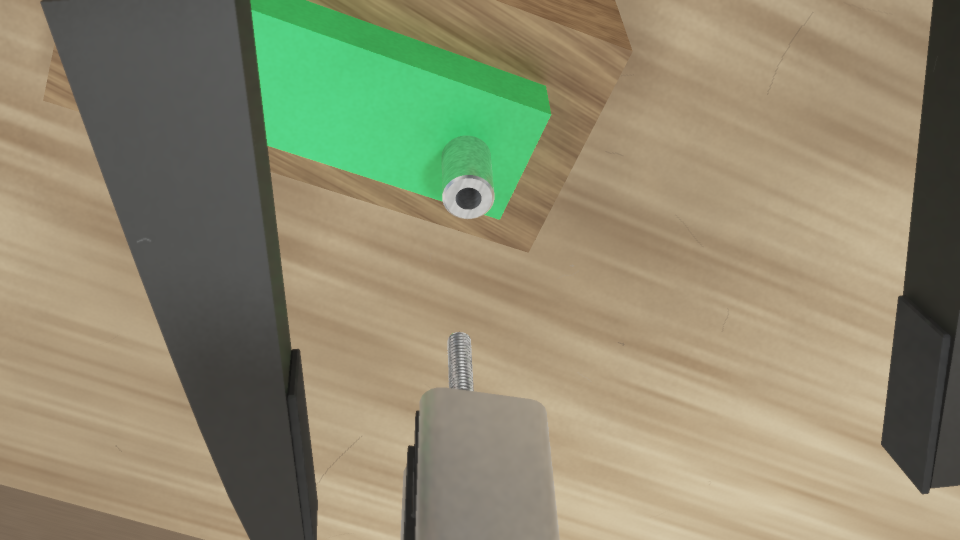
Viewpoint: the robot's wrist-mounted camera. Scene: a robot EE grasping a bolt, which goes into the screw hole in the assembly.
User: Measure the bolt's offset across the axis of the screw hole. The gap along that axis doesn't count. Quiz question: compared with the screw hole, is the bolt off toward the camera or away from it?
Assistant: Toward it
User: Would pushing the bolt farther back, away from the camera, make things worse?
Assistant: No
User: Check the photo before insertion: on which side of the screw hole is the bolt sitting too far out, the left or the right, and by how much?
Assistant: The left, 2 mm
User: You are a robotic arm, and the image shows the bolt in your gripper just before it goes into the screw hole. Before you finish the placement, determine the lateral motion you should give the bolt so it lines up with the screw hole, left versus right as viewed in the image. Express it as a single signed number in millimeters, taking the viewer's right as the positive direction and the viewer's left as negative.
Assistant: +2 mm
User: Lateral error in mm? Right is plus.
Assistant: -2 mm
